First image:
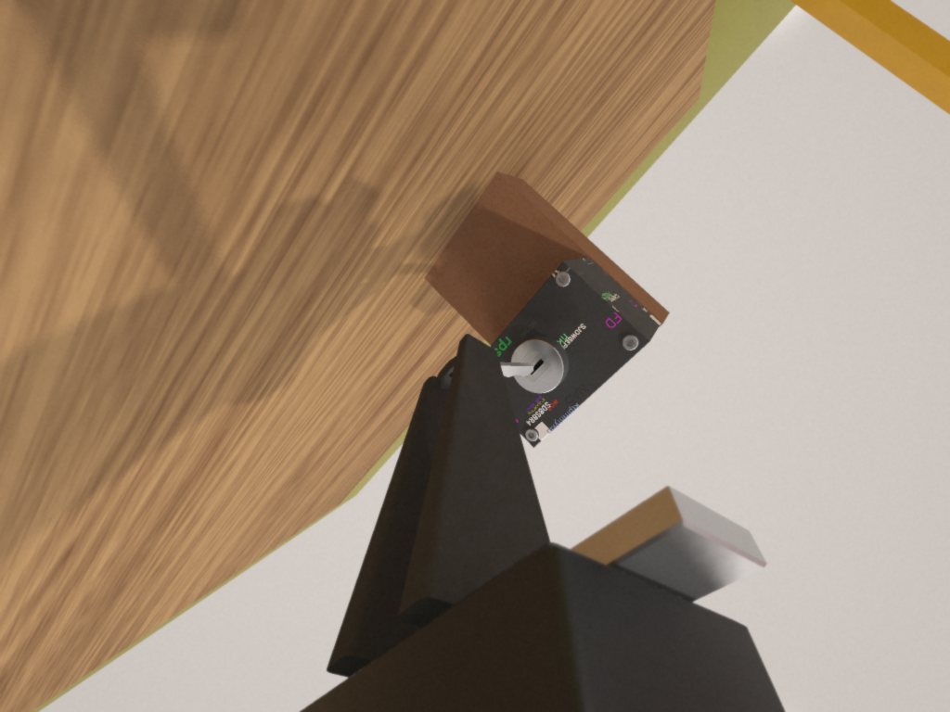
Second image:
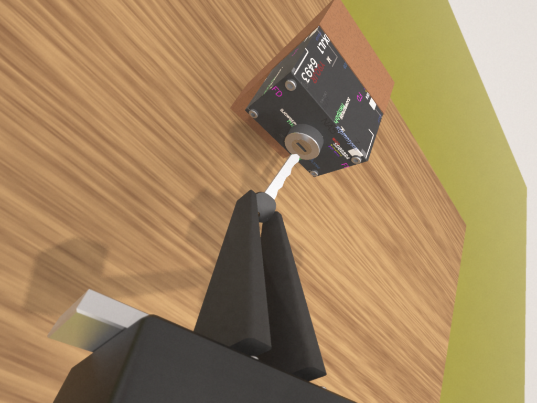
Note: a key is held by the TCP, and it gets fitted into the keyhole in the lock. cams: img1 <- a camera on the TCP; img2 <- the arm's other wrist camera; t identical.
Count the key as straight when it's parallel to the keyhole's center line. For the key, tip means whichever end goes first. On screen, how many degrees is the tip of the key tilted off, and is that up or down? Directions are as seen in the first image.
12°, down
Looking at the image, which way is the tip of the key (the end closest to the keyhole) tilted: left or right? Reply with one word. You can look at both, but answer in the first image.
right
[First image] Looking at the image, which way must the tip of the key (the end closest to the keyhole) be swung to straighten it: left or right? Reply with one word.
left
